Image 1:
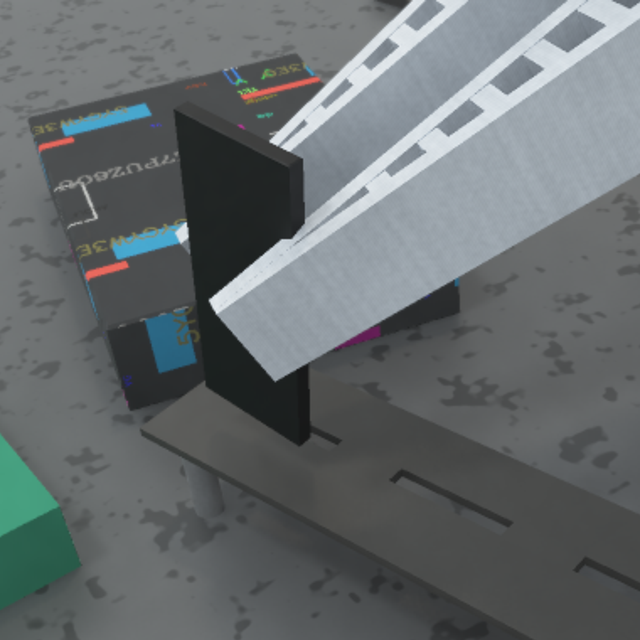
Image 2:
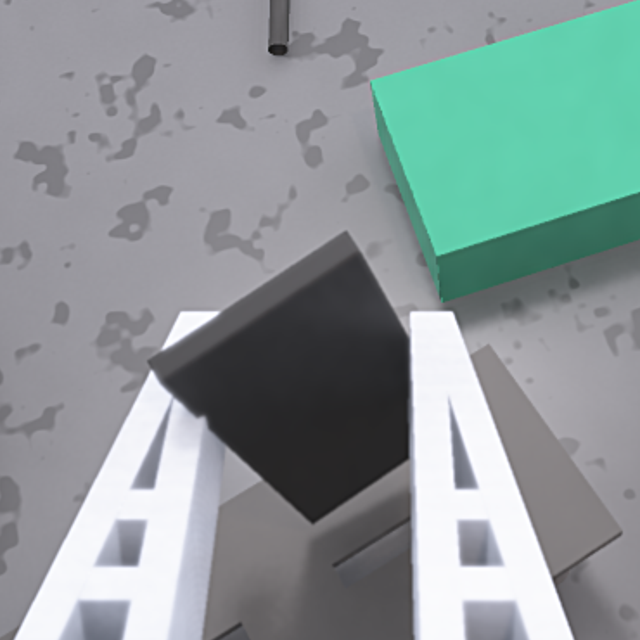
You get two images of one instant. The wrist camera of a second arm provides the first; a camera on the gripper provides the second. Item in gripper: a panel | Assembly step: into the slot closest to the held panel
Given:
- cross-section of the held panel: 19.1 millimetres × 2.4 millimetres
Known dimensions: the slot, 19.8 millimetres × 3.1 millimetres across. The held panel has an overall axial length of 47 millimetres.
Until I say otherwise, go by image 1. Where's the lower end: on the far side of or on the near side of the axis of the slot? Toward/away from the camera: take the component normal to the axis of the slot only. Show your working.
Image 1: lower end at (257, 412), slot at (288, 422)
Image 2: lower end at (381, 466), slot at (415, 528)
Let g be the gap along the axis, d the offset away from image 1's camera, and s the offset to the right in image 1
s ≈ -4.3 mm
In image 1 it looks 2.3 mm out along the axis: 0.78 g + 0.63 d + 0.01 s = 2.3
In image 2 it looks -2.3 mm across the axis (right is positive): 0.94 d - 0.34 s = -2.3
Solving: g = 6.2 mm, d = -4.0 mm
Final answer: Near side
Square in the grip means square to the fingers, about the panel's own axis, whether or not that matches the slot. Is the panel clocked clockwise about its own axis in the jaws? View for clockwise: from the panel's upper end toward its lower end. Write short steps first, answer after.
Across its lower end, its midline runs from (251, 417) to (263, 408)
Square in the fingers, that would run from (249, 414) to (265, 411)
So it's rolled about 31° counterclockwise
Final answer: No
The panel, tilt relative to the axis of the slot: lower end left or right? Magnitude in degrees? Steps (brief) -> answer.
Lower end at (257, 412)
30 mm back along its center line: (245, 249)
If it were straight, that would be at (222, 237)
The difference has a component of 20.6 px right
At about 7.65 px/mm, that's 20.6 / 7.65 = 2.7 mm
Its upper end leans asin(2.7 / 30) = 5° that way, so its lower end points left
Final answer: 5° left
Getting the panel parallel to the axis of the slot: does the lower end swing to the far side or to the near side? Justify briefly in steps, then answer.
If it were straight, the panel would be seen about 52° from end-on
It's seen about 45° from end-on
Its upper end leans 52 - 45 = 7° to the near side, so its lower end points to the far side
Final answer: Near side
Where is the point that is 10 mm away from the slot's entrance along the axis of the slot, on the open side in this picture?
(279, 371)
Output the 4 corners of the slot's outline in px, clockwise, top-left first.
(236, 406), (249, 395), (342, 440), (329, 451)
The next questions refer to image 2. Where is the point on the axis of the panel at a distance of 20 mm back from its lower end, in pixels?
(336, 410)
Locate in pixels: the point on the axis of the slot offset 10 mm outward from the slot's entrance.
(409, 498)
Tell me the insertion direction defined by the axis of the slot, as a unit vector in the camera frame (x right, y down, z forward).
[0.09, 0.57, 0.82]
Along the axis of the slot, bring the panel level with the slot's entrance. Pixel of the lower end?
(385, 485)
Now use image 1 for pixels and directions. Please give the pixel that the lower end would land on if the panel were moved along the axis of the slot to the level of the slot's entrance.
(263, 444)
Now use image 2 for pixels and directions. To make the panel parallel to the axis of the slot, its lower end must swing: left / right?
Left
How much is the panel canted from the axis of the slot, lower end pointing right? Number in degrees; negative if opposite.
8
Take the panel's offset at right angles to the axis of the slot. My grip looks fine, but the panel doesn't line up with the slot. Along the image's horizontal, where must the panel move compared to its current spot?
To the right of it.
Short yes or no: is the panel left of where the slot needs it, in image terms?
Yes
